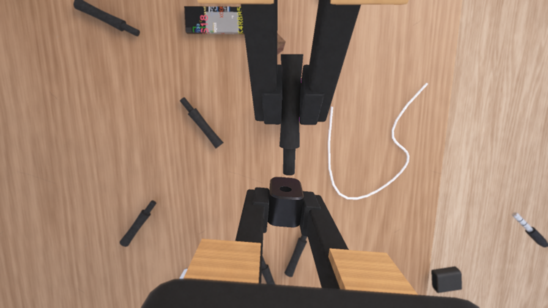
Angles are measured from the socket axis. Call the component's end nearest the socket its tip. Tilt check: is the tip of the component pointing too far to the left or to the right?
right
